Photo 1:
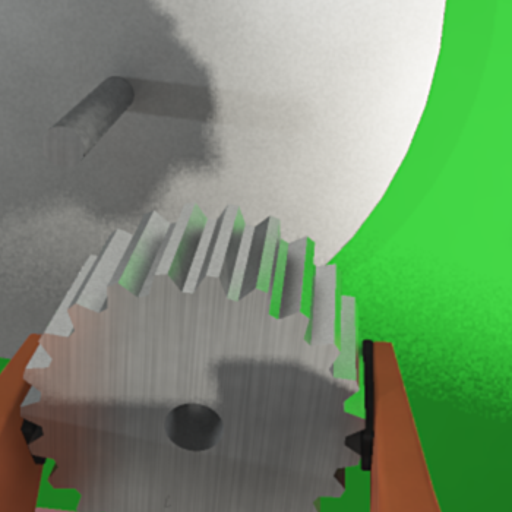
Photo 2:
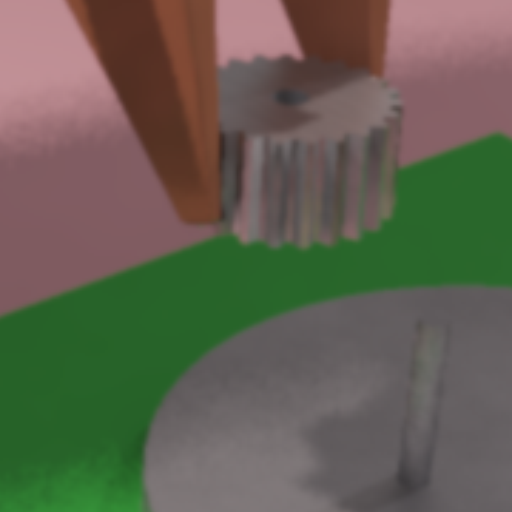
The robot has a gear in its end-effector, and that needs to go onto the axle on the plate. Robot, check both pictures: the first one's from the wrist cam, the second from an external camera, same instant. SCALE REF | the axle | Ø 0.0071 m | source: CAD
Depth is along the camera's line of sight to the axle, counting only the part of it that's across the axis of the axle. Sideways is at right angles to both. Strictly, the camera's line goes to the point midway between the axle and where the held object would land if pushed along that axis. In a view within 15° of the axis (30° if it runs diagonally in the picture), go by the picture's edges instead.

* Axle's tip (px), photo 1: x=62, y=147
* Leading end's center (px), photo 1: x=216, y=339
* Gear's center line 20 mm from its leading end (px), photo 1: x=196, y=418
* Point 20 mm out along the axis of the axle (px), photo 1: x=24, y=184
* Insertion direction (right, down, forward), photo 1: [-0.01, -0.45, 0.89]
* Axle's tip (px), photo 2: x=434, y=318
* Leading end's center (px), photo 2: x=284, y=198
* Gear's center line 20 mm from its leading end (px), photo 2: x=290, y=106
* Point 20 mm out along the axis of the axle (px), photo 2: x=445, y=233
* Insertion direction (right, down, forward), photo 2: [-0.01, 0.87, 0.49]
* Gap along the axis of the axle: 31 mm
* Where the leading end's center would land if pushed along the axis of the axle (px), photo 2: x=272, y=330
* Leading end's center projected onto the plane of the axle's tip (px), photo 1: x=238, y=258

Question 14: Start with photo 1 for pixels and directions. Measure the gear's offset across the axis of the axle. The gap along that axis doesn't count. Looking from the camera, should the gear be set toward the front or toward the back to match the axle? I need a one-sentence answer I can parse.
It should be set toward the front.

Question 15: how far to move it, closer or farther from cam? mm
closer, 2 mm

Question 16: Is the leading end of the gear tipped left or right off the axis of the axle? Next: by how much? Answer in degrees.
Left, 1°

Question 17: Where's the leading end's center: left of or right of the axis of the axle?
Right

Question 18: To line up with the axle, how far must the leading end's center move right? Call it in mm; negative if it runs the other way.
-35

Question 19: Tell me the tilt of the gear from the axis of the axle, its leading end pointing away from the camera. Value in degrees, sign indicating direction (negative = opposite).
-2

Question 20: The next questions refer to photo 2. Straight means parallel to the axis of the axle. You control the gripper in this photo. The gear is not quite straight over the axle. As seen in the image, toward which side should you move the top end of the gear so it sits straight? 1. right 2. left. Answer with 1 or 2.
1

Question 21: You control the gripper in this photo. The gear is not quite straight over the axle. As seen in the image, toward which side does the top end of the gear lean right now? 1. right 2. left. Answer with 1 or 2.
2
